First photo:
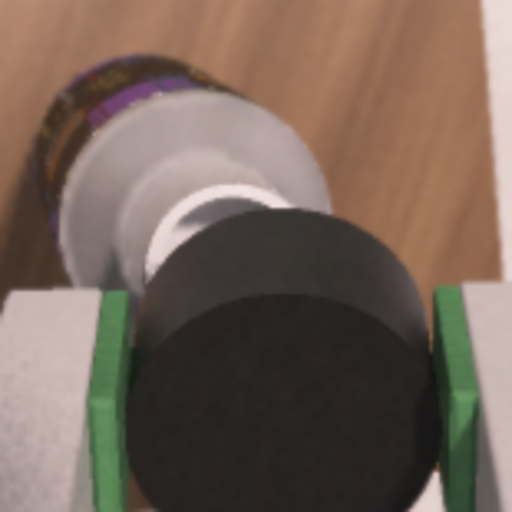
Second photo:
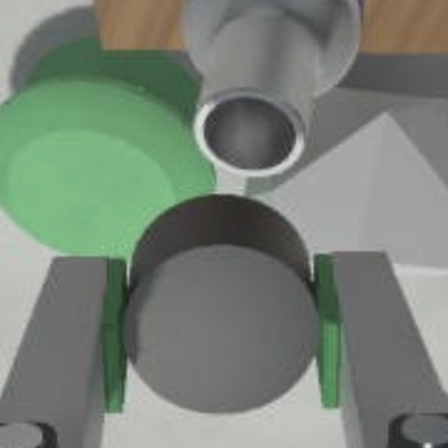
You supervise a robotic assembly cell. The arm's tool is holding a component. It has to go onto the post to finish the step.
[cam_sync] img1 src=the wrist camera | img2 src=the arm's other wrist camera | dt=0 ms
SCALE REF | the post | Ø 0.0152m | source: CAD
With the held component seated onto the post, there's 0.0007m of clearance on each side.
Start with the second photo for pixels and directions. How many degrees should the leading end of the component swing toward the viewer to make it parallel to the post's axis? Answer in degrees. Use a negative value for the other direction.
18

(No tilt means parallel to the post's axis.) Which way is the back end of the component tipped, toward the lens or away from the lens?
Toward the lens

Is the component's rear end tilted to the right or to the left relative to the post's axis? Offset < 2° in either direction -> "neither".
right

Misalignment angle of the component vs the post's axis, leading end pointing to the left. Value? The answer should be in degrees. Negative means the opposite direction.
6
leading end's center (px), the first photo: [282, 338]
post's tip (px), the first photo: [232, 269]
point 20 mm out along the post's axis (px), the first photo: [268, 313]
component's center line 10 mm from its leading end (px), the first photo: [283, 409]
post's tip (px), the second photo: [249, 134]
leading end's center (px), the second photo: [220, 274]
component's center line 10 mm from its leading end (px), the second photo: [221, 317]
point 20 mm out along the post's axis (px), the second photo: [228, 238]
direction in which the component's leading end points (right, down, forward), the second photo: [-0.03, -0.44, 0.90]
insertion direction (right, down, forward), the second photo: [0.12, -0.68, 0.73]
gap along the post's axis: 26.8 mm
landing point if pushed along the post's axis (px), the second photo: [249, 131]
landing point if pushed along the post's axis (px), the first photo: [231, 276]

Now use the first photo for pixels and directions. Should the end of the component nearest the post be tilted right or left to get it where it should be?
left

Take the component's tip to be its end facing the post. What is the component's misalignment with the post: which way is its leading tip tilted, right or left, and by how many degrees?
Right, 8 degrees

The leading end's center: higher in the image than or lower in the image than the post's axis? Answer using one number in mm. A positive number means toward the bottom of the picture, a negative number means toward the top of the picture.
0.6

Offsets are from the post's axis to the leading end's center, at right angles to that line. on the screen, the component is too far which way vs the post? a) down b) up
a
